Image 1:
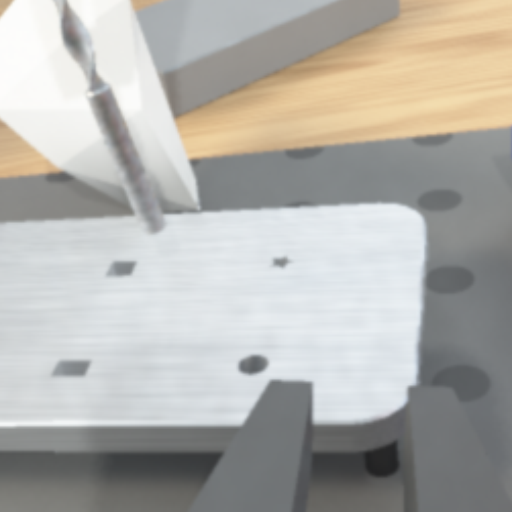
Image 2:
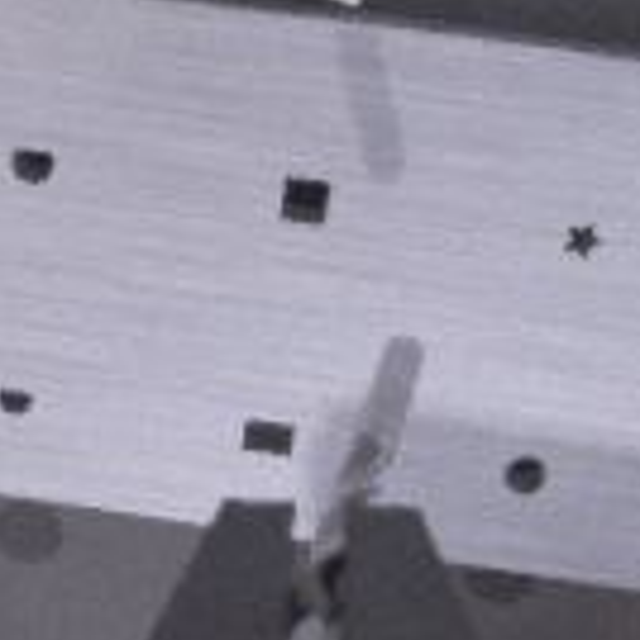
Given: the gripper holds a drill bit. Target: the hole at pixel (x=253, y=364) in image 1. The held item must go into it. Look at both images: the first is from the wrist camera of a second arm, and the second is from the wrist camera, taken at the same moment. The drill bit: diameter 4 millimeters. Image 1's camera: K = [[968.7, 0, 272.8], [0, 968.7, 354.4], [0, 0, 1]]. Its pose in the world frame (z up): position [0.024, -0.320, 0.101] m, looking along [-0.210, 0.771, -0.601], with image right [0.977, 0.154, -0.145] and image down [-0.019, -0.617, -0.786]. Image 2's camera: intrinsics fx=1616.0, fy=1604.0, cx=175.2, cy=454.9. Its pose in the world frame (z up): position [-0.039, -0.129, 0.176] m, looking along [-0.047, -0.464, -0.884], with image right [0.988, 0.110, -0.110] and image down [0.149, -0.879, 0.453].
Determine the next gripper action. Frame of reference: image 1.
Swing the drill bit's tail end 8 deg right and 3 deg to the near side, pivoting on its leading end. Move the drill bit 10 mm right and 23 mm to the near side. Then push it straight in.
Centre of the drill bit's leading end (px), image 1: (155, 230)
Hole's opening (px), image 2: (525, 475)
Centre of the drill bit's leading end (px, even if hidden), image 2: (404, 351)
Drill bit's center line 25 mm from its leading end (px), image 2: (367, 459)
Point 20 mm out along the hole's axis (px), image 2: (541, 567)
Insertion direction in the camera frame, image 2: [0.11, -0.45, 0.88]
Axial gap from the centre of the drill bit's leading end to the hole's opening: 13 mm
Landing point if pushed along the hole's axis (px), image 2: (402, 303)
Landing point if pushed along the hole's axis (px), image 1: (172, 297)
